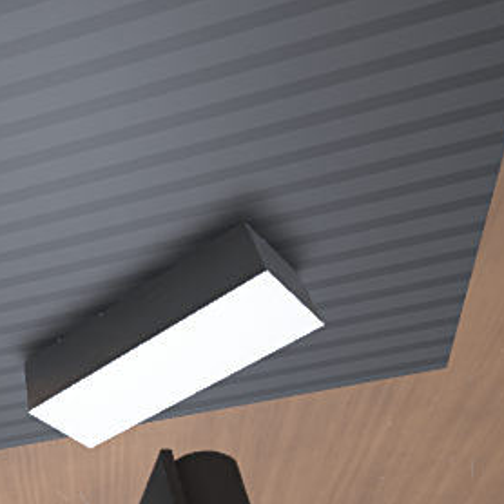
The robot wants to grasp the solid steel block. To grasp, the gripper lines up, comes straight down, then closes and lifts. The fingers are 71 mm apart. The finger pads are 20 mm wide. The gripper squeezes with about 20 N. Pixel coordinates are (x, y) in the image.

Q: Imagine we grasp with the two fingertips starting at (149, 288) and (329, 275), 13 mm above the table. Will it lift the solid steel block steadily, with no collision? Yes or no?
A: No
